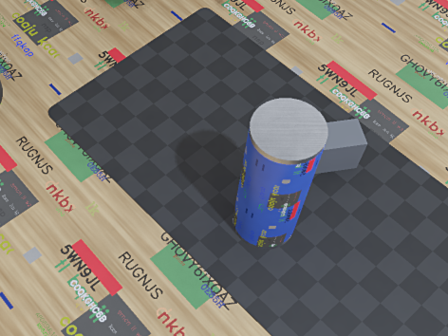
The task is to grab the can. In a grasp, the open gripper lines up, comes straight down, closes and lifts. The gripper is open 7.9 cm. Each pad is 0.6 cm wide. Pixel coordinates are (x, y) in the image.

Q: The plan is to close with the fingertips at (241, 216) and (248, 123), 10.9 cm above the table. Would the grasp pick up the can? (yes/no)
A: no
